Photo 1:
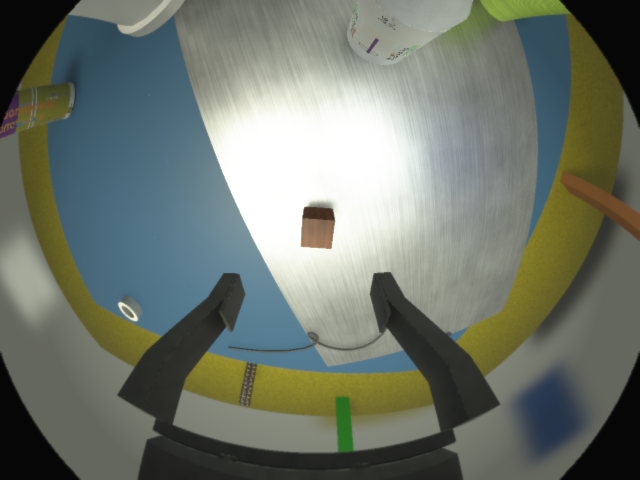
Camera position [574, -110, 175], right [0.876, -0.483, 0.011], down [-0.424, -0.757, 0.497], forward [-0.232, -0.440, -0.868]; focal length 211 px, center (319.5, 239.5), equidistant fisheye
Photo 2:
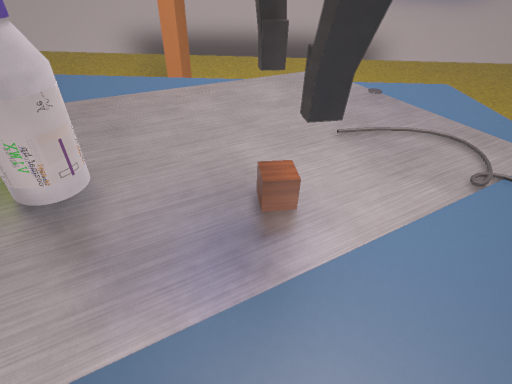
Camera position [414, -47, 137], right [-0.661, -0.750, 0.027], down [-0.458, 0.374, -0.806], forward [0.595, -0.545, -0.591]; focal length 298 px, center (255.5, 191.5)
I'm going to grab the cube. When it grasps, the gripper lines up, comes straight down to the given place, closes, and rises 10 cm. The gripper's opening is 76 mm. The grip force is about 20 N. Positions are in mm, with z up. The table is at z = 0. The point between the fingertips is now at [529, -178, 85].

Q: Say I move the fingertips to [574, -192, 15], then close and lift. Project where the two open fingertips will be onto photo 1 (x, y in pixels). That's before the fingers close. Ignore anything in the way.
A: [319, 219] and [405, 219]

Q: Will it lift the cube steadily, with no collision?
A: No

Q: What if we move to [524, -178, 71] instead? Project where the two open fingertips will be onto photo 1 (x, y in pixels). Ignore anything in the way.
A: [243, 272] and [359, 272]

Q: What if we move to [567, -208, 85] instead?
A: [324, 295] and [437, 288]

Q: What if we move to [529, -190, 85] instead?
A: [255, 297] and [378, 296]

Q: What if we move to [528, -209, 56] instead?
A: [277, 286] and [376, 284]
